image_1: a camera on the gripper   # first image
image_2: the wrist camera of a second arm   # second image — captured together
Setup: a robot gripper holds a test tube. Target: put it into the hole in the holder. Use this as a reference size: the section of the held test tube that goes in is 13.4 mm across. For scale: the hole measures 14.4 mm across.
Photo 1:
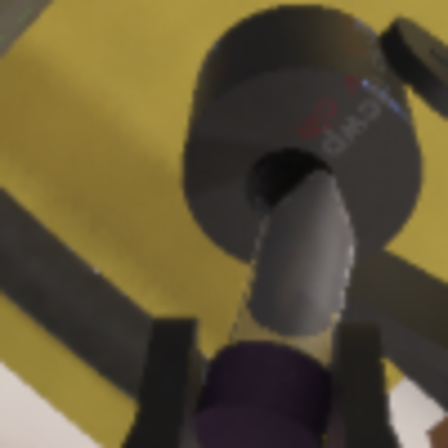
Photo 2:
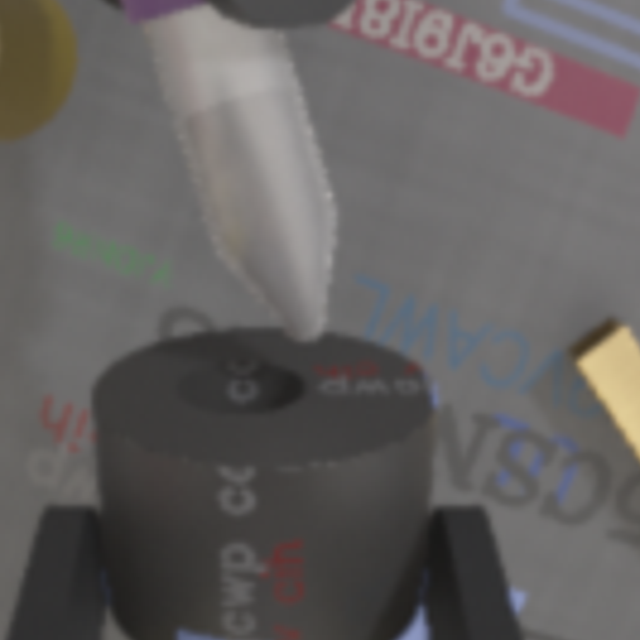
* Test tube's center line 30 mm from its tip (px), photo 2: (225, 69)
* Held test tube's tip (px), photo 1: (322, 178)
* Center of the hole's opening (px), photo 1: (290, 187)
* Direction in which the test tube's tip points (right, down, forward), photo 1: [0.20, -0.58, 0.79]
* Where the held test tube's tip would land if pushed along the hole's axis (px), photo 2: (306, 387)
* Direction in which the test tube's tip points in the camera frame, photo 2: [0.29, 0.93, 0.23]
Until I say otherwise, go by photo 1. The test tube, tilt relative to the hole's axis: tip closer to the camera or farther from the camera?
Closer
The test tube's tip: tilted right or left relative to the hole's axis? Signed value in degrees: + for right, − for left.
12
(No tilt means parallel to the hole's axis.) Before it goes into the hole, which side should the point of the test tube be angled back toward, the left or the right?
It should be angled back toward the left.
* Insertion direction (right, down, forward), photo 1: [0.01, -0.40, 0.92]
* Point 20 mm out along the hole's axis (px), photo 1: (291, 261)
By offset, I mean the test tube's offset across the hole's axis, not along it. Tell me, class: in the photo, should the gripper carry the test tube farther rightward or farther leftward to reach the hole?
It should carry it farther leftward.
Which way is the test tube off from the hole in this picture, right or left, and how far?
Right, 5.0 mm
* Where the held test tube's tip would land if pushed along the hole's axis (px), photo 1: (321, 157)
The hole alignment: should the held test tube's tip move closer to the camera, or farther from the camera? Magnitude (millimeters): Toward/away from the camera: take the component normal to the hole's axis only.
Farther, 5.2 mm
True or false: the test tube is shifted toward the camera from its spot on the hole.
True
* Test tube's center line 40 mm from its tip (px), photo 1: (267, 396)
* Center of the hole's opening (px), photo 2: (241, 386)
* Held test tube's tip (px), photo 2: (307, 334)
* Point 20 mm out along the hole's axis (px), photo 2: (240, 211)
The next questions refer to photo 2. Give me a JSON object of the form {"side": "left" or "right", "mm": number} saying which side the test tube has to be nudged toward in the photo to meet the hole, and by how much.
{"side": "left", "mm": 7.2}
